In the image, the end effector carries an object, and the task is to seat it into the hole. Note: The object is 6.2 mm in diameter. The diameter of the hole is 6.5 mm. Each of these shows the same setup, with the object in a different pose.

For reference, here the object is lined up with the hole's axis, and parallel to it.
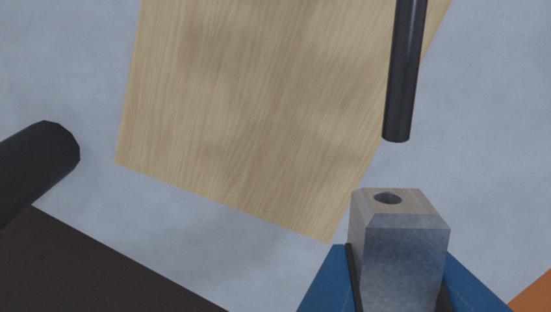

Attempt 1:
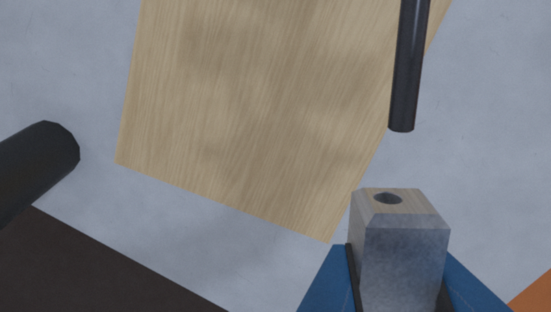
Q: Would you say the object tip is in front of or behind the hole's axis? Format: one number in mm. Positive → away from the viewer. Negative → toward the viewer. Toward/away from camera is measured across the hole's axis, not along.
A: 7

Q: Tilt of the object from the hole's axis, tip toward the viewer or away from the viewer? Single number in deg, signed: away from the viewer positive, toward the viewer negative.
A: -0.1

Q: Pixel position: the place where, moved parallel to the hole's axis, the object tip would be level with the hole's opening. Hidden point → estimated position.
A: x=393, y=187

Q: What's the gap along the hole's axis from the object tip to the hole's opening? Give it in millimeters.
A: 15 mm

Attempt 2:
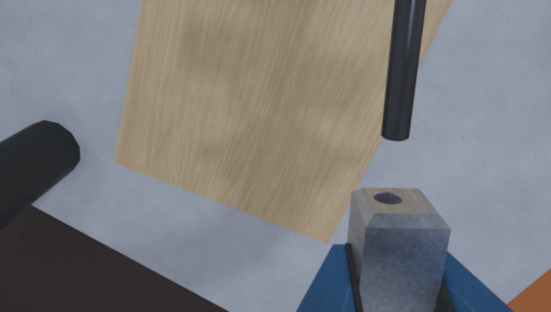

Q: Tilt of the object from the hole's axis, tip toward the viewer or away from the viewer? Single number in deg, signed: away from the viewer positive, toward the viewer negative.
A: 0.1

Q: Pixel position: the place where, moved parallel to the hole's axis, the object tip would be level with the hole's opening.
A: x=387, y=197

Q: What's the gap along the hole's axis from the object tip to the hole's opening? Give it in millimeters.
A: 15 mm

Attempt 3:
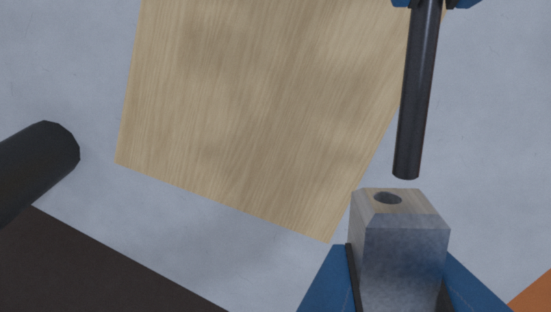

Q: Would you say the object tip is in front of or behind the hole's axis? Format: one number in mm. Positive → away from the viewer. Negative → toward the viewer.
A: 3

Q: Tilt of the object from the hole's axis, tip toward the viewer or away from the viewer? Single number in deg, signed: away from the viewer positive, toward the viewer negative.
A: -1.3

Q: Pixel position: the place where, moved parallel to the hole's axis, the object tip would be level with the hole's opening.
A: x=402, y=195

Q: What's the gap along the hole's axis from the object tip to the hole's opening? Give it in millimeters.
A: 5 mm

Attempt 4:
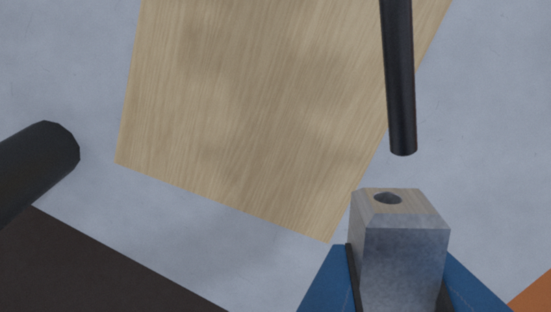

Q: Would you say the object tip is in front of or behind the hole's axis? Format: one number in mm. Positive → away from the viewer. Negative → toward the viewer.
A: 3

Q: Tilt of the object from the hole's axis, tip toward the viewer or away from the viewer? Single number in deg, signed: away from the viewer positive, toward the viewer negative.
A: 11.6

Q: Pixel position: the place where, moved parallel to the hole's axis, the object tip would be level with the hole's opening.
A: x=398, y=194

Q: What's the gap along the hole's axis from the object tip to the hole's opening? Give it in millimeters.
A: 11 mm

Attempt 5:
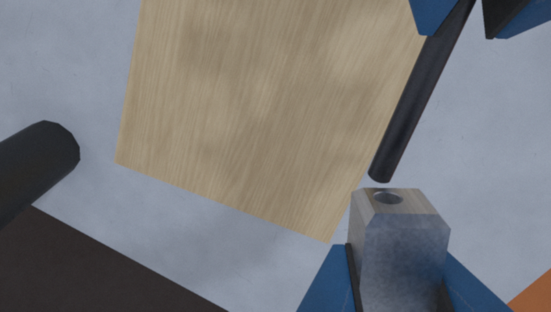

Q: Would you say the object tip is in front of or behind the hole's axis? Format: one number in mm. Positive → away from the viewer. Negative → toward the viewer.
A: 10

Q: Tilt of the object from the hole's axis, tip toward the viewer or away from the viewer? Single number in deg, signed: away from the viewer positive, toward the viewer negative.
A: 6.5

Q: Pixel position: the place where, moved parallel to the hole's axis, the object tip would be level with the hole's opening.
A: x=377, y=180

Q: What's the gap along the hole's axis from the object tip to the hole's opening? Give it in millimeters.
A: 1 mm

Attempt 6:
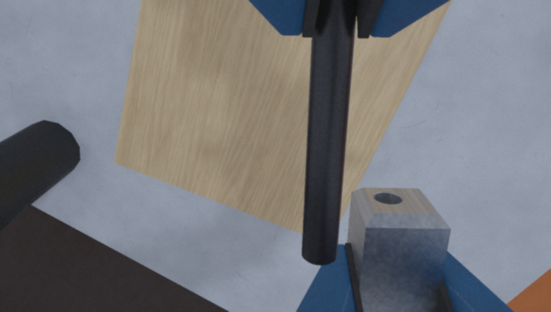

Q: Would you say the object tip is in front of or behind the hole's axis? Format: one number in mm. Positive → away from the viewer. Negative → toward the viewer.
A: -31

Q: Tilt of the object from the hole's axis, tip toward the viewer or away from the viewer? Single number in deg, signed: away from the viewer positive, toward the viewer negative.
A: 0.0

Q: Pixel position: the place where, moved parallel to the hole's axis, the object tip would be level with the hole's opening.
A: x=318, y=263

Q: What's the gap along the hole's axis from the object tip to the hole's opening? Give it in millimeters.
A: 1 mm

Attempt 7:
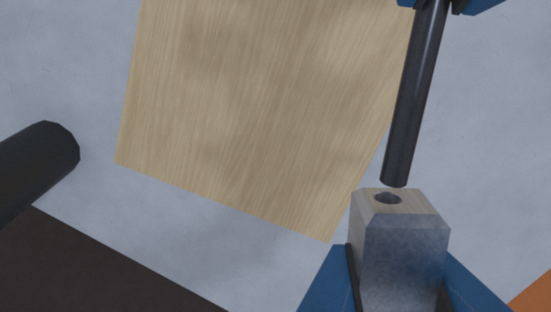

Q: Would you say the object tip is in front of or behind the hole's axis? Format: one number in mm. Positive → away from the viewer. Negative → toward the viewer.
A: -2

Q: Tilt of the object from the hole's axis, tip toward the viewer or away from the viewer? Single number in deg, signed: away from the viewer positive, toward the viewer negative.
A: -3.2

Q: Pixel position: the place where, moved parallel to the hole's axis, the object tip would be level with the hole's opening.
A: x=390, y=201

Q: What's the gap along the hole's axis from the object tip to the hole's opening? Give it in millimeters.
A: 5 mm
